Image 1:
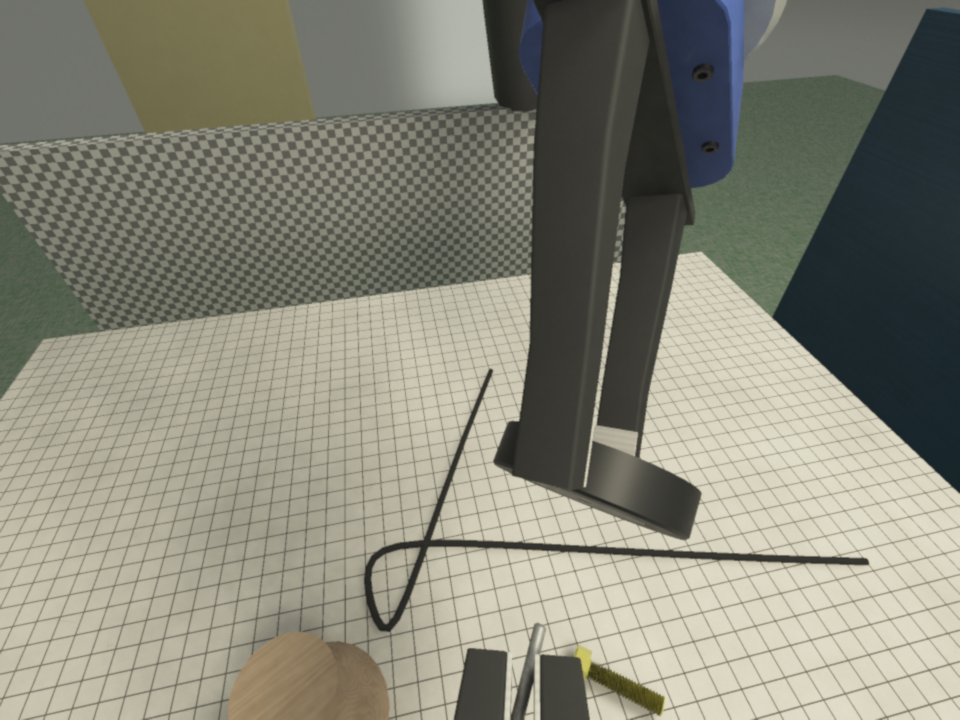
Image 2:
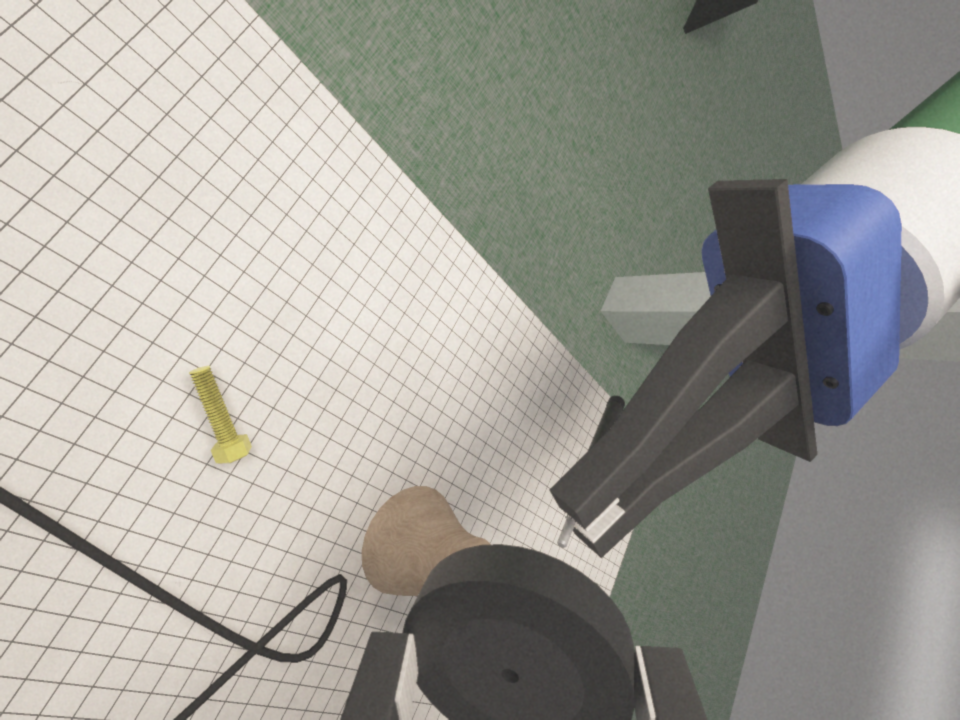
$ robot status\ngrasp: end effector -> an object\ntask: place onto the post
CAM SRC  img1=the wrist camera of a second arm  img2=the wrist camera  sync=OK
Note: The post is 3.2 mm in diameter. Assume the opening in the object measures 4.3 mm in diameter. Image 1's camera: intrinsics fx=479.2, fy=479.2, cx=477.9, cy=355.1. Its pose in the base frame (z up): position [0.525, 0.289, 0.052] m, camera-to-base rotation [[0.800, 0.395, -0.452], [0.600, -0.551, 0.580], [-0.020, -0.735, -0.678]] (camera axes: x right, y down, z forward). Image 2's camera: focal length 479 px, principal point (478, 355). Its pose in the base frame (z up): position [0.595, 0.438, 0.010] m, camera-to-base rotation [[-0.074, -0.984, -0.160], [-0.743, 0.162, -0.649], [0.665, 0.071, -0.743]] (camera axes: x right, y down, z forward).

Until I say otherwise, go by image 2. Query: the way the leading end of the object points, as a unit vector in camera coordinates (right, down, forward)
[0.29, -0.34, 0.89]
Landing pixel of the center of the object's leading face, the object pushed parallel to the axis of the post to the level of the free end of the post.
(558, 537)
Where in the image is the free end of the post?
(561, 545)
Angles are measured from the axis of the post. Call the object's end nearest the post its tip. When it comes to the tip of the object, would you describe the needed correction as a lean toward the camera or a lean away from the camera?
Toward
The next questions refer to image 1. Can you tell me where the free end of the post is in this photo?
(540, 623)
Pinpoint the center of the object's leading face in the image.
(584, 500)
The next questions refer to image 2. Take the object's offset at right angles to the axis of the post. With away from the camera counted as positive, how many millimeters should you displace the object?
2.9 mm
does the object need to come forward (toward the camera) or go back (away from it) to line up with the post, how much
back, 2.9 mm
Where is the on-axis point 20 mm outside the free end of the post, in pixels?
(540, 598)
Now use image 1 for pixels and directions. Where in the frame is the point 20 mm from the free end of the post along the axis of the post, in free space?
(560, 543)
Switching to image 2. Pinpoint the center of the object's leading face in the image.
(521, 630)
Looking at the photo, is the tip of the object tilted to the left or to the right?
To the left.
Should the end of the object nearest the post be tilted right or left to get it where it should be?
right
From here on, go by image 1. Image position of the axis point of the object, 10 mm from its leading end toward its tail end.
(595, 466)
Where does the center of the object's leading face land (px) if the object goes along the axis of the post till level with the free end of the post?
(553, 628)
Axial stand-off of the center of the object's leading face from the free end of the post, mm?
32.7 mm
